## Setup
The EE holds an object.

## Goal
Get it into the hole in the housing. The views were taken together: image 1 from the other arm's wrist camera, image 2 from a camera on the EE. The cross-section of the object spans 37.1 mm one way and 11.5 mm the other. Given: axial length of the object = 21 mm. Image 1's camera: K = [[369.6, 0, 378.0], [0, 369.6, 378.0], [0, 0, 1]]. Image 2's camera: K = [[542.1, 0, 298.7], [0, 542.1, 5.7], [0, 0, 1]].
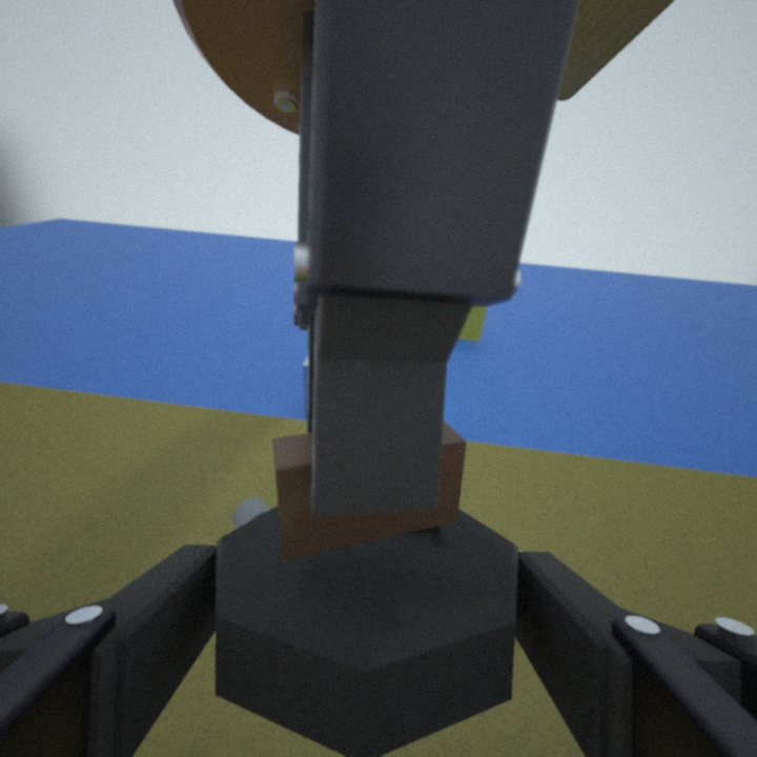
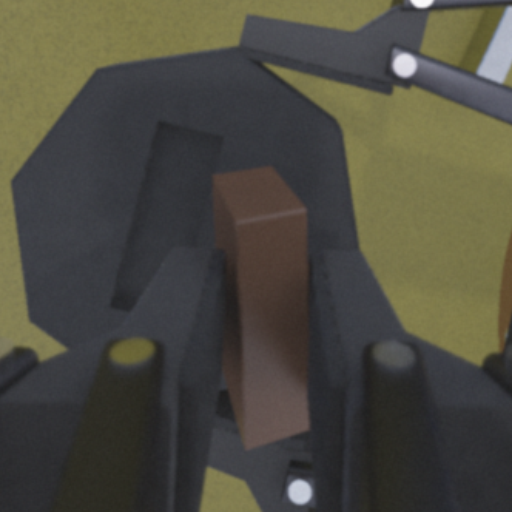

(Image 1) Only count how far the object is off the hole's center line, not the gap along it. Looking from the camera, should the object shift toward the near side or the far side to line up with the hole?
Far side
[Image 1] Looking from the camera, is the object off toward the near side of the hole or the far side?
Near side
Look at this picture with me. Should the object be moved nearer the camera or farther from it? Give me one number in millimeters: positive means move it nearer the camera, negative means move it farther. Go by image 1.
-18 mm
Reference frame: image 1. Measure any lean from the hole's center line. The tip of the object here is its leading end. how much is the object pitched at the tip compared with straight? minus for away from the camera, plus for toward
-17°
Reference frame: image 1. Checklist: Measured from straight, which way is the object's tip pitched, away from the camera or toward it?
The tip is pitched 17° away from the camera.
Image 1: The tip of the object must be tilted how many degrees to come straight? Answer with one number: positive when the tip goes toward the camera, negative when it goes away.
+17°
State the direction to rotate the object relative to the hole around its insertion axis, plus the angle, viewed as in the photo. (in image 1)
clockwise, 17°
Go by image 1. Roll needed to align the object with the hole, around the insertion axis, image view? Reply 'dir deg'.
cw 17
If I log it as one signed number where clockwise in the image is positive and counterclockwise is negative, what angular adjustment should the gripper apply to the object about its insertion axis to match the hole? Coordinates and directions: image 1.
17°
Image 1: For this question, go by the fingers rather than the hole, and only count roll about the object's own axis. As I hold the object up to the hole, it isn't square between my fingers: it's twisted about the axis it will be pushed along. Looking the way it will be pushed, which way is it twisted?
Counterclockwise
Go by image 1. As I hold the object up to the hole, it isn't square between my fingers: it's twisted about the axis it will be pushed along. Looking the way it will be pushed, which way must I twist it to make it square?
Clockwise
